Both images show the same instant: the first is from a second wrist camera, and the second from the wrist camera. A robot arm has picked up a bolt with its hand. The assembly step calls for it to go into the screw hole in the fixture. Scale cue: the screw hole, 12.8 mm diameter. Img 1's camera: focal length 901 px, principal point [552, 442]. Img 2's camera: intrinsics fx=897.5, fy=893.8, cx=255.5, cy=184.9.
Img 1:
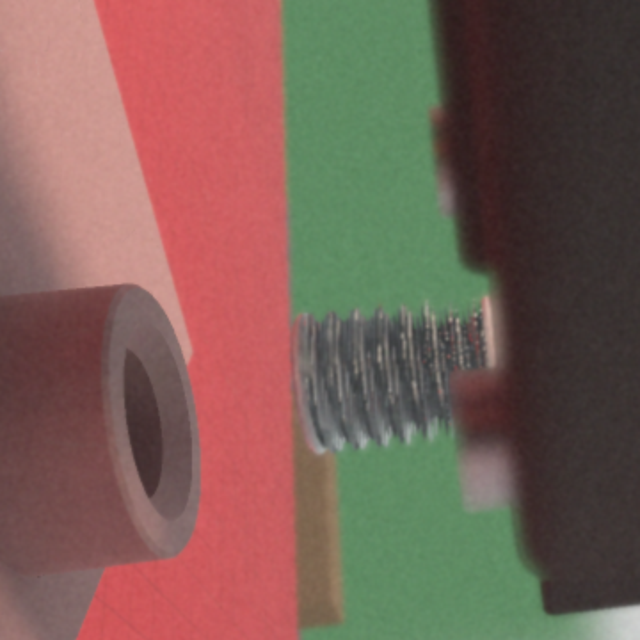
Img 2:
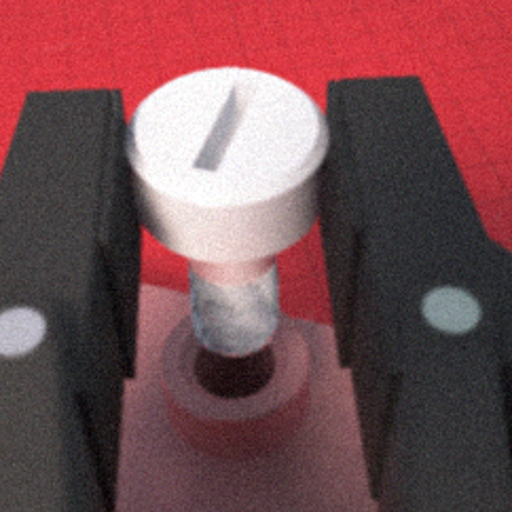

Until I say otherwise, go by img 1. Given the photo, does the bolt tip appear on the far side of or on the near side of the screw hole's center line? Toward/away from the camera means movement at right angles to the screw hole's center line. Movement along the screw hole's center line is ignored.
Near side
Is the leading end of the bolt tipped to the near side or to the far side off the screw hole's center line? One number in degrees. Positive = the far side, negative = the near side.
3
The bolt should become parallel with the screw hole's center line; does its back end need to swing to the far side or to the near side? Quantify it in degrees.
Far side, 3 degrees
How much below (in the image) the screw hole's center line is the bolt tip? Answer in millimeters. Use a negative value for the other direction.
-1.7
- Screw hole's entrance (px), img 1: [161, 421]
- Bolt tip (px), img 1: [306, 384]
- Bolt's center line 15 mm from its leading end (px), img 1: [489, 366]
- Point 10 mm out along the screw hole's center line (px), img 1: [282, 407]
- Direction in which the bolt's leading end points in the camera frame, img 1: [-0.99, 0.11, -0.07]
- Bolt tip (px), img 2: [235, 323]
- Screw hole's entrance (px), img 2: [233, 356]
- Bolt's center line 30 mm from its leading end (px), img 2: [228, 168]
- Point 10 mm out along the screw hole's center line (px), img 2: [229, 315]
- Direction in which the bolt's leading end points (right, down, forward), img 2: [0.01, 0.71, 0.70]
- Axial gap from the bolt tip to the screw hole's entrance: 12.7 mm
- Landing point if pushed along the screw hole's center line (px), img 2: [241, 375]
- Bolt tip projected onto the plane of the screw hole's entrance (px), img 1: [145, 402]
